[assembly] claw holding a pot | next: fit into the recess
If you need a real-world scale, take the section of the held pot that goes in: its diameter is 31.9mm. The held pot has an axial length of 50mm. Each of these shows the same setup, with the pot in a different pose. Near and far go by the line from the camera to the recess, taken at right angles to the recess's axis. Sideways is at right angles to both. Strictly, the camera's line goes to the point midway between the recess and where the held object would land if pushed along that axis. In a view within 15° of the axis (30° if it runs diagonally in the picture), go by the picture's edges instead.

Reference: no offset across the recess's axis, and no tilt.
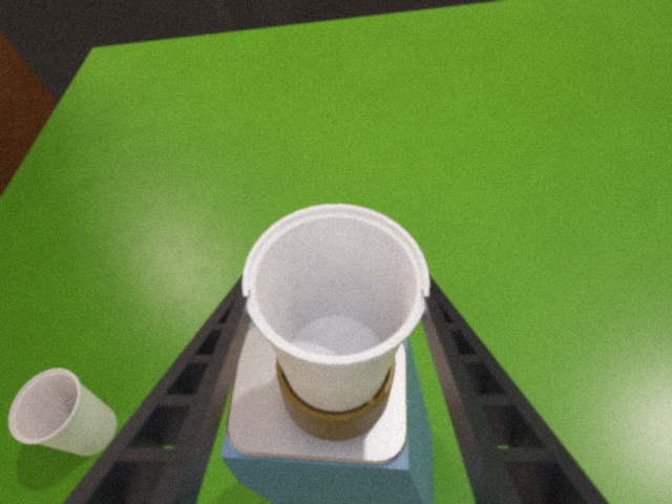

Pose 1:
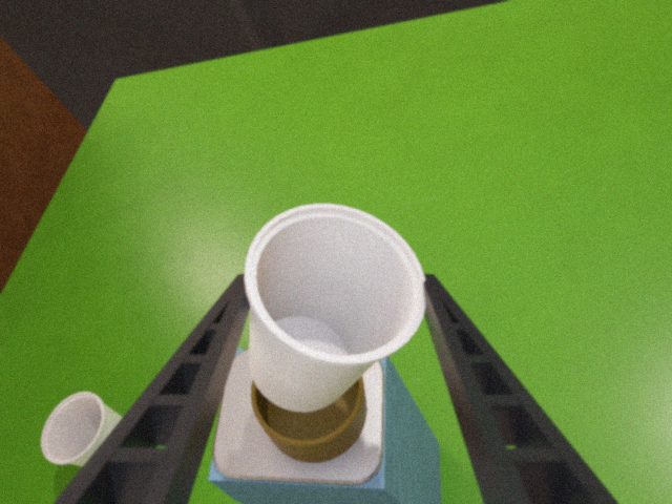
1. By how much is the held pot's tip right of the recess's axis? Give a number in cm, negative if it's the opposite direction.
0.1

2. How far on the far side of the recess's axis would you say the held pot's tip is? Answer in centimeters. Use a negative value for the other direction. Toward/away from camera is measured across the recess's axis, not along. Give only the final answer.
0.3

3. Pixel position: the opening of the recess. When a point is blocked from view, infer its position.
(306, 387)

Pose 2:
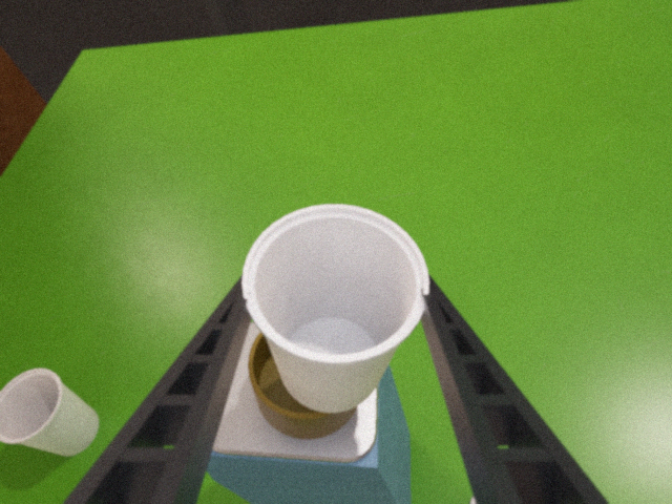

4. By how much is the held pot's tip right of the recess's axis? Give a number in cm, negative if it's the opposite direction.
0.8

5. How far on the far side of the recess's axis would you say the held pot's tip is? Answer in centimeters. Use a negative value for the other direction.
-0.3

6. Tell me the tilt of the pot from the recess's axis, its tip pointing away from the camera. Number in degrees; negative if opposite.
0

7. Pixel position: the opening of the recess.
(306, 360)

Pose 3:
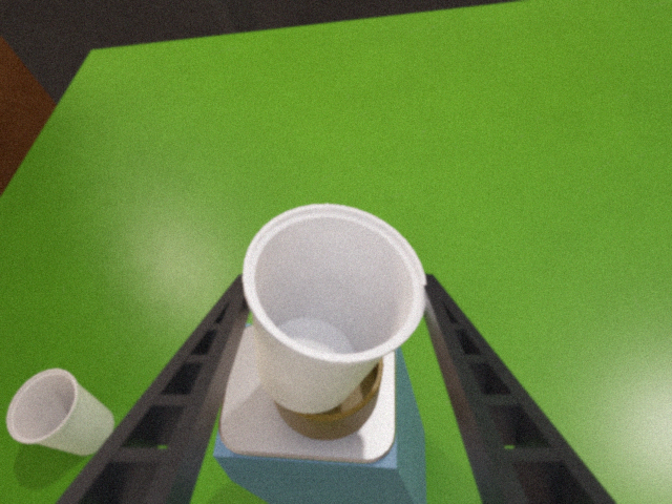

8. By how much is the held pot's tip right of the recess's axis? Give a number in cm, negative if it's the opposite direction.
-0.5

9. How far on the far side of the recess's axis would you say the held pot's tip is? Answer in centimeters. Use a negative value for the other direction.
-0.2

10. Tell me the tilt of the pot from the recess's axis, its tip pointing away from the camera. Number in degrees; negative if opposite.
-1

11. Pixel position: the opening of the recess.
(325, 361)

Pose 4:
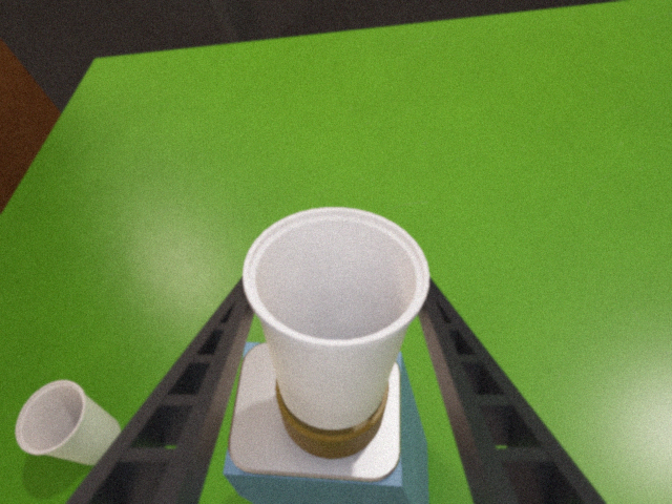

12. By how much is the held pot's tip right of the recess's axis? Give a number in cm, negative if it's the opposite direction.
0.0

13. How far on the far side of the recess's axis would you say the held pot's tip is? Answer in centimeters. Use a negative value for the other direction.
-0.4

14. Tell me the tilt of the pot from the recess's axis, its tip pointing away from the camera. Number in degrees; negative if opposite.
-10

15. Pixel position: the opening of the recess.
(332, 383)

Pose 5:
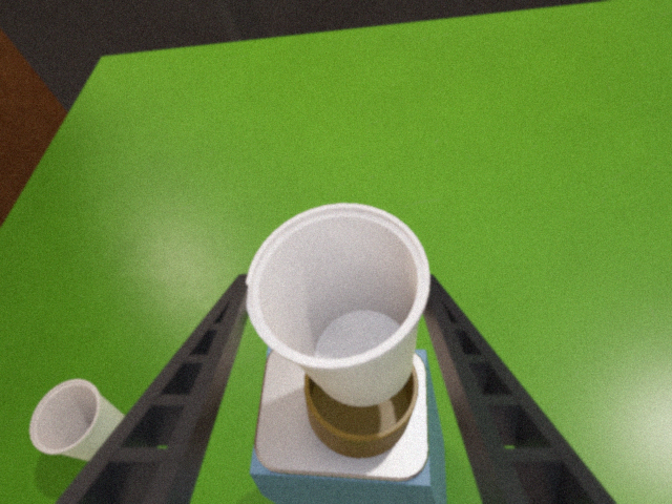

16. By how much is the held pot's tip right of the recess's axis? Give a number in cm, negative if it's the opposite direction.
-0.1

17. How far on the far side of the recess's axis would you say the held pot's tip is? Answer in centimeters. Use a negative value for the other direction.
0.4

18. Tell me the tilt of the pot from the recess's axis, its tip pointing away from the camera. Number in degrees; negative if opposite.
3

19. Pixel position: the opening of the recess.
(361, 381)

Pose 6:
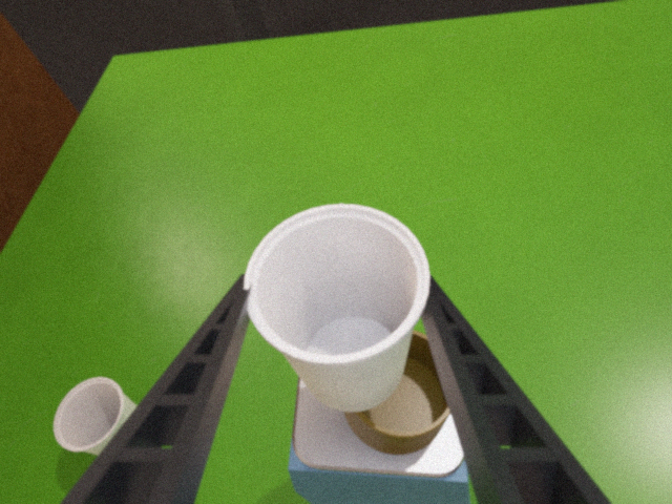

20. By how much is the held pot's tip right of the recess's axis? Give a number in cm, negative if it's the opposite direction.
-1.6

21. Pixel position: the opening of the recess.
(400, 378)

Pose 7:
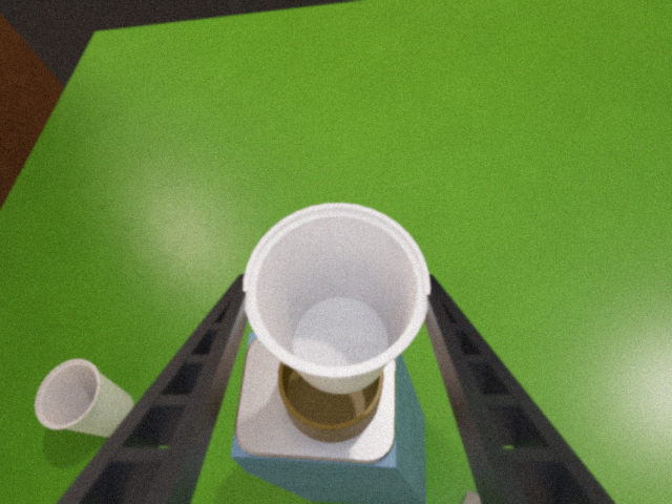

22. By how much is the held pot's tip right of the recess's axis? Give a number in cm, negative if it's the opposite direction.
0.4

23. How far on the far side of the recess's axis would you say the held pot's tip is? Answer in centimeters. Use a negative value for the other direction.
0.3

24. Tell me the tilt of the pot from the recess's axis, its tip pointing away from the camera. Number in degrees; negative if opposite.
5

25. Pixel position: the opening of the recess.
(330, 374)
